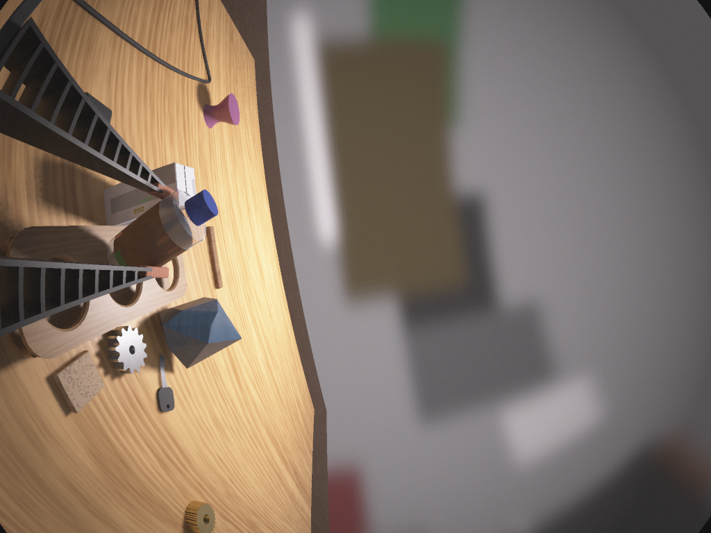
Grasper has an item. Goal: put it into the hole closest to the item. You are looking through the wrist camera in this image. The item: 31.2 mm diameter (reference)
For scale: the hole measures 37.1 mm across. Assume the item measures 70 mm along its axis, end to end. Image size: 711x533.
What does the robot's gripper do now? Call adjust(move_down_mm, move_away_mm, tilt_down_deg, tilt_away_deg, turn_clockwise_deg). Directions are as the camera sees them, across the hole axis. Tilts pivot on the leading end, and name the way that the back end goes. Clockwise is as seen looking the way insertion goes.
adjust(9.5, 11.8, 18, -3, 0)
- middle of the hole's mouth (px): (124, 277)
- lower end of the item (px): (123, 261)
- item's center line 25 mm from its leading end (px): (149, 242)
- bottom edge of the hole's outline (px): (130, 304)
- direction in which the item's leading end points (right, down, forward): [-0.90, 0.44, -0.06]
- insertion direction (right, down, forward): [-0.99, 0.14, -0.05]
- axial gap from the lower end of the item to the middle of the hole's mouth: 13 mm
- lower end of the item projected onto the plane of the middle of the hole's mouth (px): (110, 265)
